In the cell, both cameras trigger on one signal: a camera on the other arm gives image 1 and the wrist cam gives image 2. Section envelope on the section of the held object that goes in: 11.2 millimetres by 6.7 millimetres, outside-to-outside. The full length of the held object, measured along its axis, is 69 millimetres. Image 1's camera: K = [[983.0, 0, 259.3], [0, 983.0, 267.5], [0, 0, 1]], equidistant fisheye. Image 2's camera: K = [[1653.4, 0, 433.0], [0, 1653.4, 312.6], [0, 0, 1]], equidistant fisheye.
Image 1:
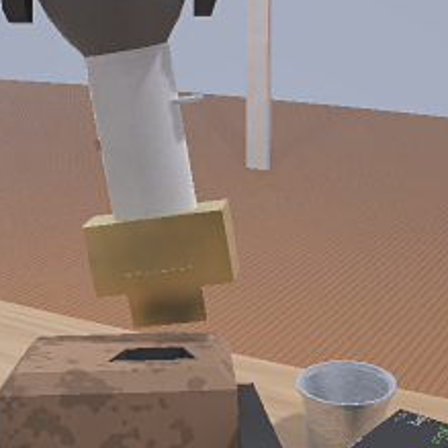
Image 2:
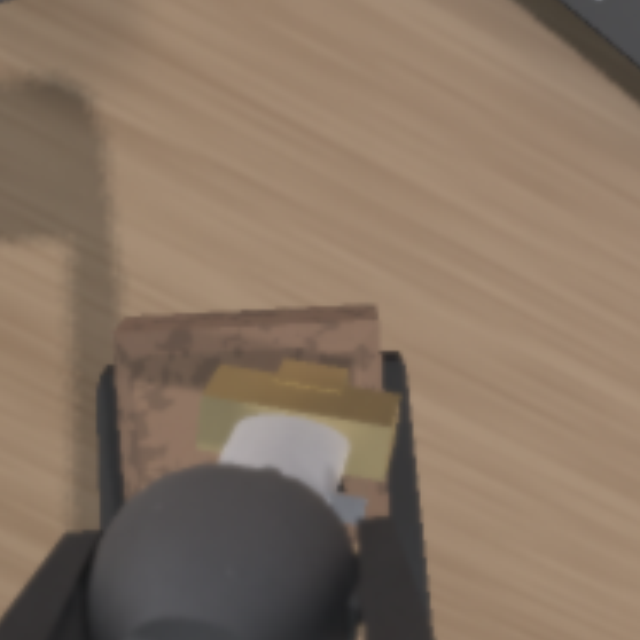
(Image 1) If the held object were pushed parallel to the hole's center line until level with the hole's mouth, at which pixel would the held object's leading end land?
(175, 338)

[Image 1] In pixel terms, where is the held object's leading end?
(174, 317)

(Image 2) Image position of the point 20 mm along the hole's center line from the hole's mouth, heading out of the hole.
(288, 506)

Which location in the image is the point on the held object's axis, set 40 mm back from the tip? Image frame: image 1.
(126, 50)

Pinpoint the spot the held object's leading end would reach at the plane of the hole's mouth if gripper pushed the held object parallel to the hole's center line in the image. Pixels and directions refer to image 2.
(313, 384)

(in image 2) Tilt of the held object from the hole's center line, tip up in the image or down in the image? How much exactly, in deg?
Up, 8 deg

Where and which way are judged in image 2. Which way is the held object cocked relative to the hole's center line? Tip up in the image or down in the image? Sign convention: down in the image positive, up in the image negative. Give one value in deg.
-8

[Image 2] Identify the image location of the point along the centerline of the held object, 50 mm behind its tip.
(235, 573)

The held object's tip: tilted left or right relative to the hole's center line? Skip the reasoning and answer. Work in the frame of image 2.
Right

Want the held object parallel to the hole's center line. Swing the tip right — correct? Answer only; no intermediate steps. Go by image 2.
No

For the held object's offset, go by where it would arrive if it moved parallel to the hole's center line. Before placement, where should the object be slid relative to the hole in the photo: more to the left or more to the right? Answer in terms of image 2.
It should be slid more to the left.

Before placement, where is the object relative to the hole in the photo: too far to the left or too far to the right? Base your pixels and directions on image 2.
It's too far to the right.

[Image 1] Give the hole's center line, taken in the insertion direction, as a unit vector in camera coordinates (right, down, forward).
[0.02, 0.99, 0.15]

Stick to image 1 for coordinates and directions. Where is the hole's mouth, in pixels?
(153, 353)

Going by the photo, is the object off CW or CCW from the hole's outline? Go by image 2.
It's off 11° CW.

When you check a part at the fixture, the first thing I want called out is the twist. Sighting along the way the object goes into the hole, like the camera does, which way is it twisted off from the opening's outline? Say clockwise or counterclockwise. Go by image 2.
clockwise

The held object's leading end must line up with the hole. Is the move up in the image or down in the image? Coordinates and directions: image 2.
Down

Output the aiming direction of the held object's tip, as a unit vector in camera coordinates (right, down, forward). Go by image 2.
[0.07, -0.28, 0.96]

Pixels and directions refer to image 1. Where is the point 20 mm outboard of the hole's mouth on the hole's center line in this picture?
(147, 211)

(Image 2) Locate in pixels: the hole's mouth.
(292, 463)

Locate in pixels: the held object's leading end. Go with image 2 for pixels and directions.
(313, 389)
